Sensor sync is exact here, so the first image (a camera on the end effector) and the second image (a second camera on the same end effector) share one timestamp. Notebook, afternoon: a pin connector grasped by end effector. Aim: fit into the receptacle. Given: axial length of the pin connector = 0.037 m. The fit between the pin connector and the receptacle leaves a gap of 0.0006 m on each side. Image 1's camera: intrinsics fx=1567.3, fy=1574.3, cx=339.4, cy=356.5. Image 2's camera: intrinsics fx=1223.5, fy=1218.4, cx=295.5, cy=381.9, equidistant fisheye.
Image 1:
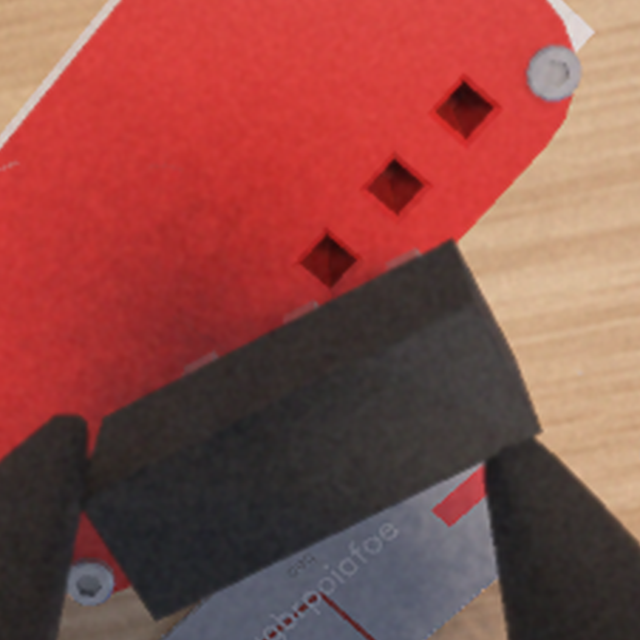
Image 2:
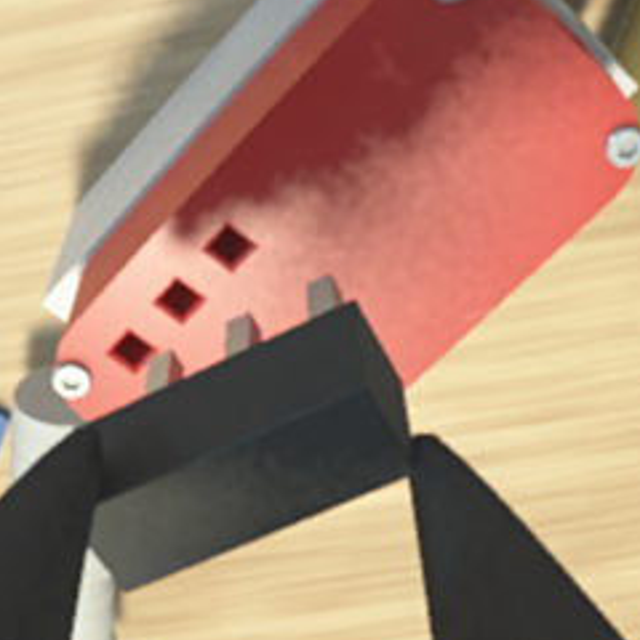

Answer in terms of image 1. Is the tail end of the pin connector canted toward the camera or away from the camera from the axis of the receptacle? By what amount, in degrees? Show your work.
If it were straight, the pin connector would be seen about 19° from end-on
It's seen about 19° from end-on
Its tail end leans 19 - 19 = 0°
Answer: 0°
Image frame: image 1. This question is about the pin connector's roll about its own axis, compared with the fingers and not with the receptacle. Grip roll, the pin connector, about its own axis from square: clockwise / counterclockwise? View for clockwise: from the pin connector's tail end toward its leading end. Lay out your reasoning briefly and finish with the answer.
Across its leading end, its midline runs from [192, 380] to [424, 261]
Square in the fingers, that would run from [175, 319] to [438, 324]
So it's rolled about 30° counterclockwise
Answer: Counterclockwise
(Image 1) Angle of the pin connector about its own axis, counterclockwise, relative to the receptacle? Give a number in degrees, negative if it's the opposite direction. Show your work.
Across its leading end, its midline runs from [192, 380] to [424, 261]
Matched to the receptacle, that would run from [223, 414] to [394, 225]
So it's rolled about 21° clockwise
Answer: -21
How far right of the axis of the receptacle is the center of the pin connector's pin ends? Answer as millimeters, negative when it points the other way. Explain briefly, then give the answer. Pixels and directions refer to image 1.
Leading end at [307, 321], receptacle at [395, 188]
Gap along the axis ≈ 22.7 mm
Pushed straight in, it lands at [306, 259]
Its miss has a component of 96.6 px left
Scale that way ≈ 8.49 px/mm
Offset = 96.6 / 8.49 = 11.4 mm
Answer: -11.4
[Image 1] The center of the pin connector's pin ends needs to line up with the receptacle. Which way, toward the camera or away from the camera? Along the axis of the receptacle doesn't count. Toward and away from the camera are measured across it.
Toward
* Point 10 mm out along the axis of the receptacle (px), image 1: [400, 210]
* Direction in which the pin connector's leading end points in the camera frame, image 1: [-0.02, -0.35, 0.94]
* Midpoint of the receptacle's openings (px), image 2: [179, 301]
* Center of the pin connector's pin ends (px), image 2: [244, 326]
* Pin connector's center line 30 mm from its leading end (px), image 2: [239, 458]
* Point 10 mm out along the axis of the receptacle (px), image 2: [175, 333]
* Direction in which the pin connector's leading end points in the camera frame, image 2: [-0.02, -0.54, 0.84]
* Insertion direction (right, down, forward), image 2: [-0.02, -0.54, 0.84]
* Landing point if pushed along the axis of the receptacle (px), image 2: [247, 251]
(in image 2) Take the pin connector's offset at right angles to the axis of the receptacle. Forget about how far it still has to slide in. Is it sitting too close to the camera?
Yes
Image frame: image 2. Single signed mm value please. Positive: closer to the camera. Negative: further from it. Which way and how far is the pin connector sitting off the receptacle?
9.6
